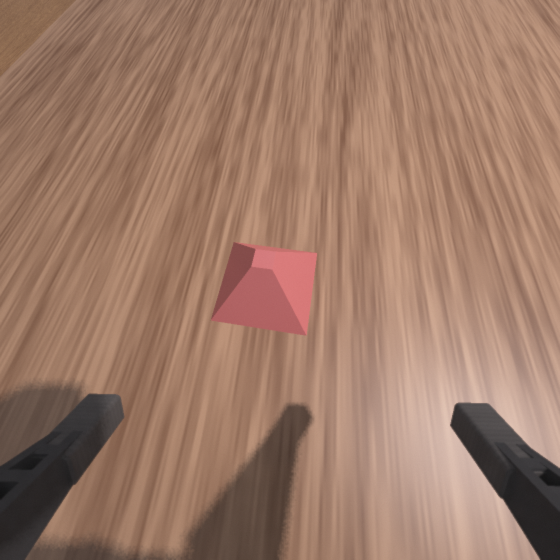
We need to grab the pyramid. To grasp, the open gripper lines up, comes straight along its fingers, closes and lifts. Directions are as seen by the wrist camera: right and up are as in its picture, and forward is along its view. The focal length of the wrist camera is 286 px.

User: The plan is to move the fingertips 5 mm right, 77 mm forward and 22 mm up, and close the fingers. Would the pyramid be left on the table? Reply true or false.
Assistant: true

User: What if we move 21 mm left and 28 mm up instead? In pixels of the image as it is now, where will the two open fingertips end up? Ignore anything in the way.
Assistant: (48, 306) and (374, 311)

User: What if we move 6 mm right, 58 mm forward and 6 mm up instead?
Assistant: (200, 341) and (390, 345)

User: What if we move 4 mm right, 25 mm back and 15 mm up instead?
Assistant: (74, 387) and (551, 399)

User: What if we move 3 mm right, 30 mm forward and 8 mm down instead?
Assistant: (174, 392) and (412, 398)

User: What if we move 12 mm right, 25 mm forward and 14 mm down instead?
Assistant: (193, 414) and (444, 420)

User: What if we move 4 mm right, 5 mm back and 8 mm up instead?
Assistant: (128, 385) and (476, 393)

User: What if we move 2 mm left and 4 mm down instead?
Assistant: (117, 419) and (444, 427)
